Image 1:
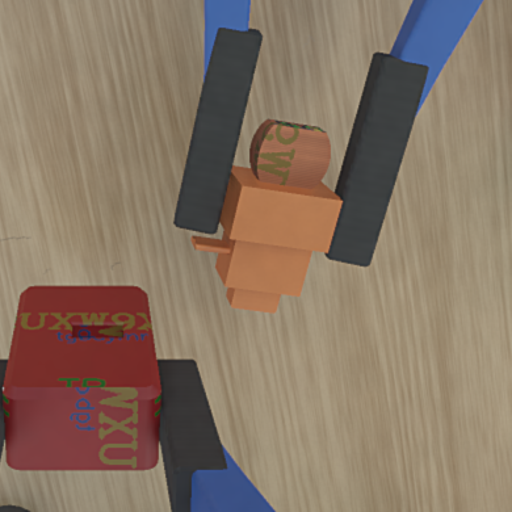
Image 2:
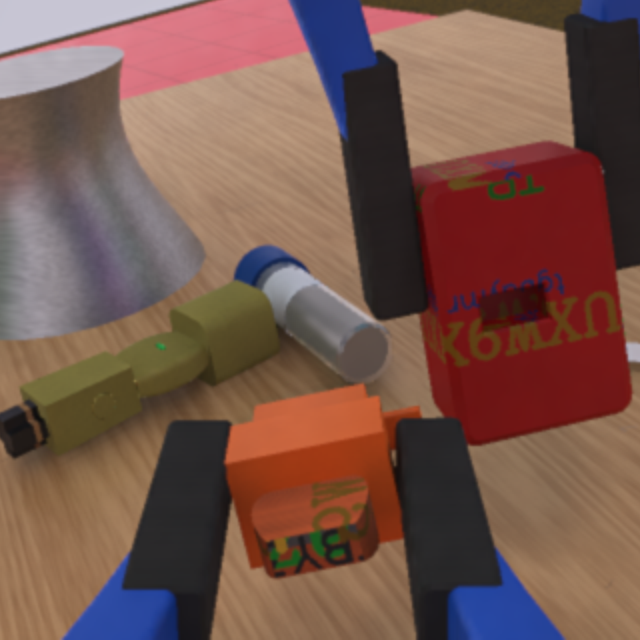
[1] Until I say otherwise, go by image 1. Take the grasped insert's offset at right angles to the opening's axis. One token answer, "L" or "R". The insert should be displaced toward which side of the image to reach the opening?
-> L
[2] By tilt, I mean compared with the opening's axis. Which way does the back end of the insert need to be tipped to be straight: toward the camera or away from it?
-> The back end needs to be tipped toward the camera.
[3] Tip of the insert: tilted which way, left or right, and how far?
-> 9° to the left
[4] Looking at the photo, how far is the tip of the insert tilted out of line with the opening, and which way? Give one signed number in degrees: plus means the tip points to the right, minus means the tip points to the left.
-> -9°
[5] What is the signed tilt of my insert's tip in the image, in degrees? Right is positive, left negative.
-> -9°
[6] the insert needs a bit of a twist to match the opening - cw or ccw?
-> cw
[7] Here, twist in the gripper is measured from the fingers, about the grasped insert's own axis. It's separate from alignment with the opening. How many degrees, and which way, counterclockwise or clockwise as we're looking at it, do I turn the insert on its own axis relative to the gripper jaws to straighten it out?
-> 12 degrees clockwise
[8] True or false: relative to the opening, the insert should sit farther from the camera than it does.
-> False
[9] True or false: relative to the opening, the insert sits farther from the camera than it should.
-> True
